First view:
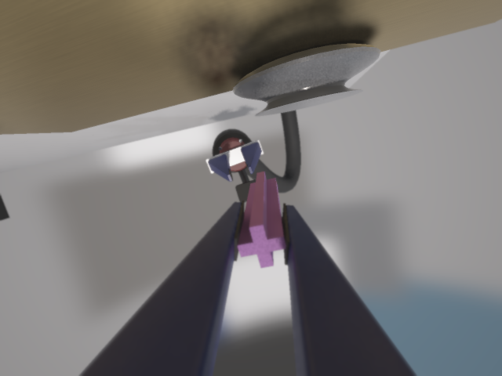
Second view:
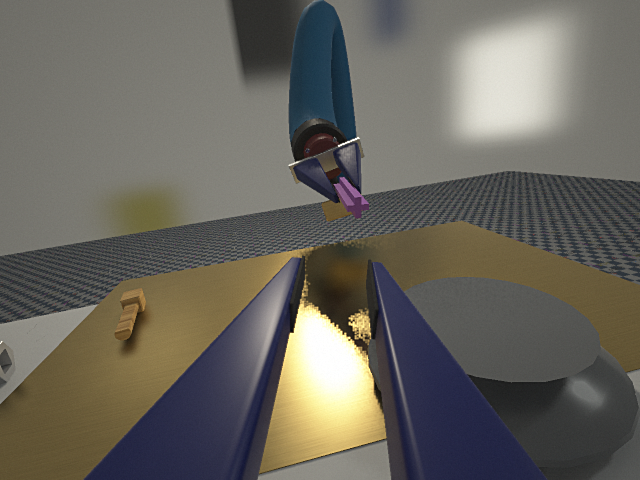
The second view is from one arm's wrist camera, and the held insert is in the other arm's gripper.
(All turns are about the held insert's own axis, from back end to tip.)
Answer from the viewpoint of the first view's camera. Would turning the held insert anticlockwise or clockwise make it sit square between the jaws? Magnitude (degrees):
clockwise, 16 degrees
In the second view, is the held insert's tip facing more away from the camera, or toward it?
toward
